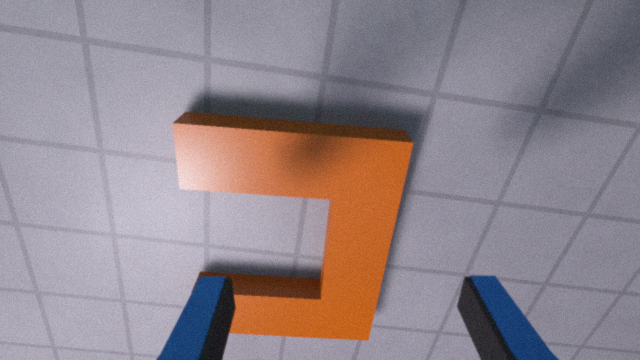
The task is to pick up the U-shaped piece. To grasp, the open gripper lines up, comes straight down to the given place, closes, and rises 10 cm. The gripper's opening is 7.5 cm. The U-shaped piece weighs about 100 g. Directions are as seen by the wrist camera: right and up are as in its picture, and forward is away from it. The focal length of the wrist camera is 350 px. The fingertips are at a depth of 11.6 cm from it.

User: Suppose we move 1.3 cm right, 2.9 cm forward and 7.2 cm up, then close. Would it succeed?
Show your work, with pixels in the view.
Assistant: Open fingertips: (282, 95) and (463, 96)
Their height above the table: 0.3 cm
Way in: clear.
Between the pads: nothing. They close 0.4 cm to the side of it.
Answer: No

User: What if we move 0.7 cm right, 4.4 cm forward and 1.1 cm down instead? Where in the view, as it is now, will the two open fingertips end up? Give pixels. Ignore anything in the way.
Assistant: (273, 286) and (437, 285)

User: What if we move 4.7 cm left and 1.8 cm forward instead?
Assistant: (123, 276) and (319, 275)
